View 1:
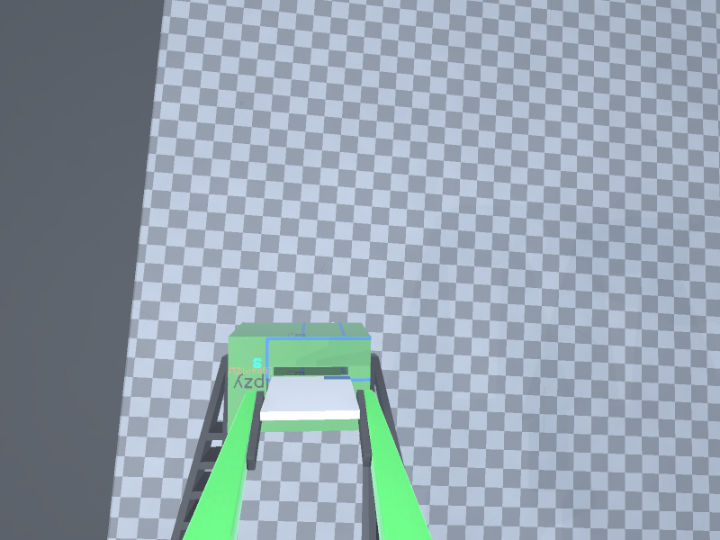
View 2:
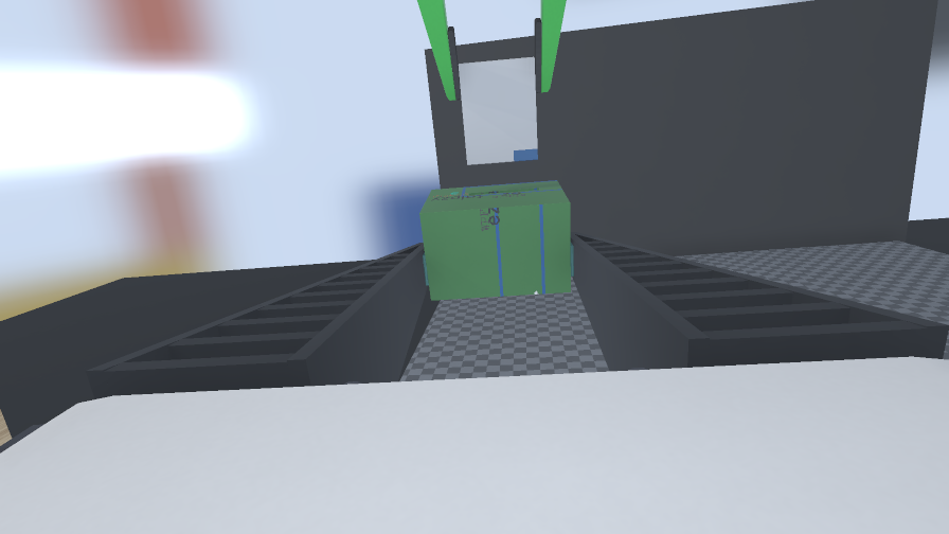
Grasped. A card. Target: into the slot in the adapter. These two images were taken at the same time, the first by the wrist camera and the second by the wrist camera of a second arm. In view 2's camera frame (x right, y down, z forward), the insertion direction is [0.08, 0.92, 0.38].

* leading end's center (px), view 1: [311, 379]
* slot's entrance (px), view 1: [311, 371]
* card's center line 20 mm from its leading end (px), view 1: [310, 400]
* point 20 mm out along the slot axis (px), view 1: [310, 388]
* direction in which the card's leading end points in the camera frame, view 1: [-0.10, -0.04, 0.99]
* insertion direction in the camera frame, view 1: [-0.10, -0.04, 0.99]
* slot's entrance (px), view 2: [504, 191]
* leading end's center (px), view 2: [502, 162]
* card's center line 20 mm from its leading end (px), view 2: [498, 100]
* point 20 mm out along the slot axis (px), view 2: [500, 132]
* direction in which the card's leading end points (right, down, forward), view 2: [0.08, 0.92, 0.38]
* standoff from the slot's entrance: 10.3 mm
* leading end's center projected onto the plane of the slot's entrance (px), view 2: [504, 191]
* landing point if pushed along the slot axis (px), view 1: [311, 371]
